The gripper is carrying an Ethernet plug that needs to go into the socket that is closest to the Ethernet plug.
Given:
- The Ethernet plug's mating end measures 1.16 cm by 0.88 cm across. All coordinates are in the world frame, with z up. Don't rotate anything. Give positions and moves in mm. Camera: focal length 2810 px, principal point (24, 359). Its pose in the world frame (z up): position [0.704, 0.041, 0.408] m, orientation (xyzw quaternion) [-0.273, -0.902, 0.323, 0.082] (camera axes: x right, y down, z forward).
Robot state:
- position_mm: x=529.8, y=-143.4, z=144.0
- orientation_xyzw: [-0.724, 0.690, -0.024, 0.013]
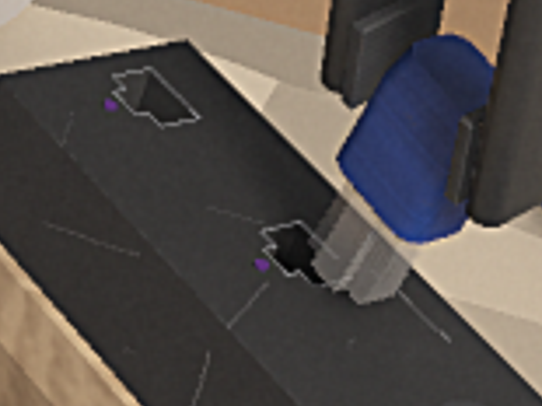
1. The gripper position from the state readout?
x=529.8, y=-143.4, z=144.0
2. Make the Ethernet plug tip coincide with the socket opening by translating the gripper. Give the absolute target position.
x=531.0, y=-151.1, z=140.8
